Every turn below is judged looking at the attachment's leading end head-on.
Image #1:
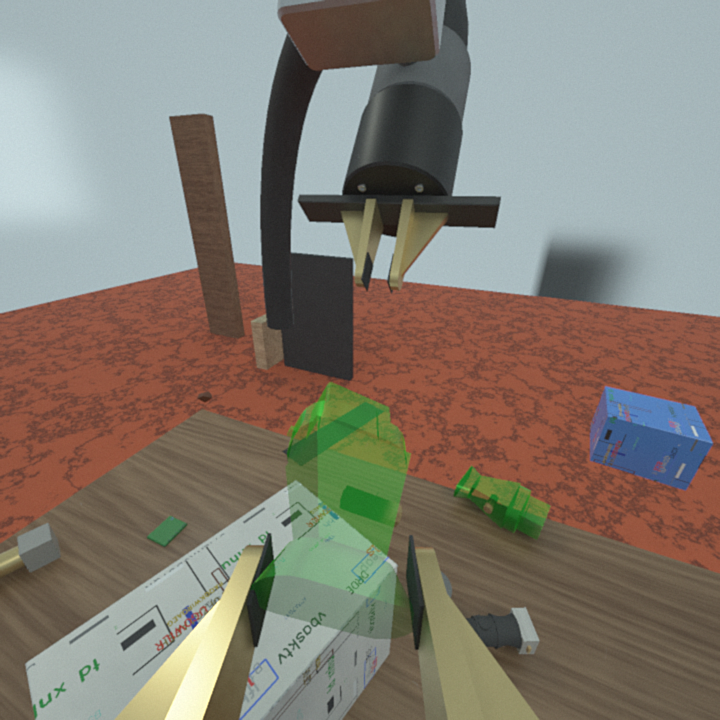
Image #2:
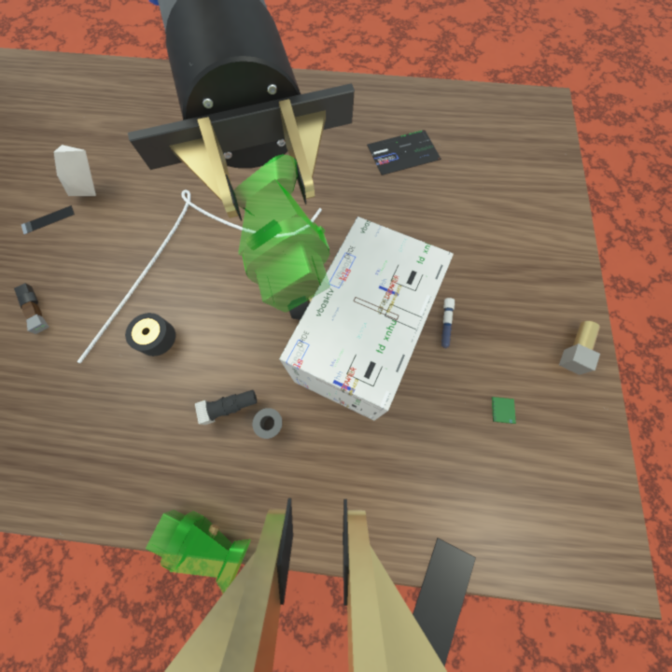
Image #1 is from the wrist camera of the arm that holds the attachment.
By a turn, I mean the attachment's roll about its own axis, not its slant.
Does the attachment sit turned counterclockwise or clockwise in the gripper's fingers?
counterclockwise
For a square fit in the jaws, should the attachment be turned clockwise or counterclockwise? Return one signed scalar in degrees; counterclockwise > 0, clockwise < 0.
-27
